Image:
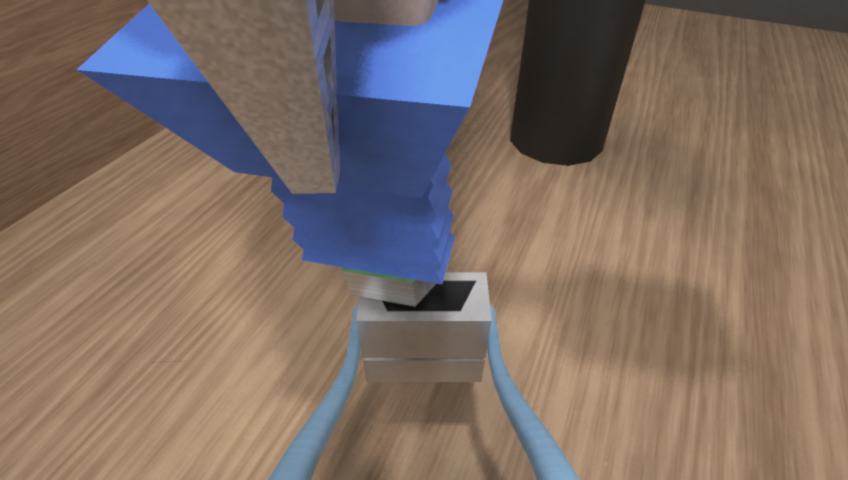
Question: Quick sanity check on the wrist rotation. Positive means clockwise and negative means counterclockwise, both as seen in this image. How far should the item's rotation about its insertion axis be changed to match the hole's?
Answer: -14°
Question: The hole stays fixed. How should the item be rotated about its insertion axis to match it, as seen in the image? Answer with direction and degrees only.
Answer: counterclockwise 14 degrees
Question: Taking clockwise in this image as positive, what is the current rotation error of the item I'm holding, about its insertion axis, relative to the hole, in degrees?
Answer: +14°
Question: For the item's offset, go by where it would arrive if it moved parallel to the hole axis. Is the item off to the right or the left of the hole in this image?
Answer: The left
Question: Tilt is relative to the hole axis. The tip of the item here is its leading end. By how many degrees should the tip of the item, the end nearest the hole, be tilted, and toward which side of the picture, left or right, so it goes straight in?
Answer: 5° to the left
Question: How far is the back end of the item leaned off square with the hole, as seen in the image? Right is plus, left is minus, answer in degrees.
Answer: -5°
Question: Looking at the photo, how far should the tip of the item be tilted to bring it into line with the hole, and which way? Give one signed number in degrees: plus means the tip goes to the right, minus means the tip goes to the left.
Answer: -5°
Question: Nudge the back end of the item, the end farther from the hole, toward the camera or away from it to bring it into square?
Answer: Away from it
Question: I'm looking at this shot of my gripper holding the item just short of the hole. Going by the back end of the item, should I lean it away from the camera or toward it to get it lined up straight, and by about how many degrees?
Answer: Away from the camera, 5°
